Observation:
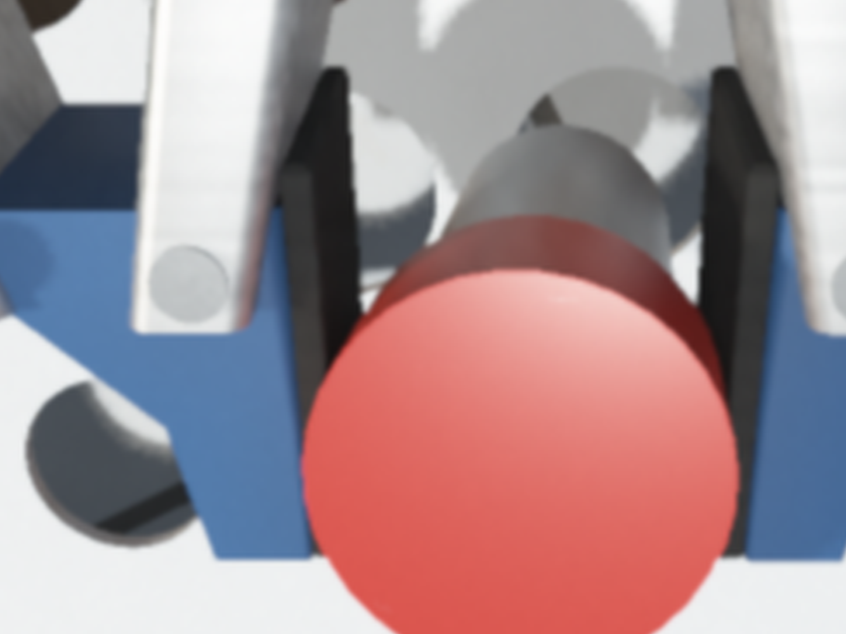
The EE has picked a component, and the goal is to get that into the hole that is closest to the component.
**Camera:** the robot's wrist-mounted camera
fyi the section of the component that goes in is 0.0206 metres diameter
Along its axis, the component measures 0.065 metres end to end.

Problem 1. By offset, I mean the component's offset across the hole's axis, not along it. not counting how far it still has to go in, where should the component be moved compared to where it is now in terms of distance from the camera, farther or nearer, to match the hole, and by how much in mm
nearer, 1.1 mm
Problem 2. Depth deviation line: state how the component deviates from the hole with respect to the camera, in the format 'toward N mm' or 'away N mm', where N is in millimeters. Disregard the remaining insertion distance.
away 1.1 mm
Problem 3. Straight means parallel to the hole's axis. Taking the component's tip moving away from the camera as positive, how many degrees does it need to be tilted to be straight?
-5°
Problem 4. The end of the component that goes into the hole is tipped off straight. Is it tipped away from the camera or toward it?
away
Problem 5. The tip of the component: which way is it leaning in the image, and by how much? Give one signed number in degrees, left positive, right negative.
-2°
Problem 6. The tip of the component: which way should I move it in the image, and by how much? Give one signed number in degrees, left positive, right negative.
2°
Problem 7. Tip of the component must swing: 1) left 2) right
1
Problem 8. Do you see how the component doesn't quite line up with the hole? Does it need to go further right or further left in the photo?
It needs to go further right.
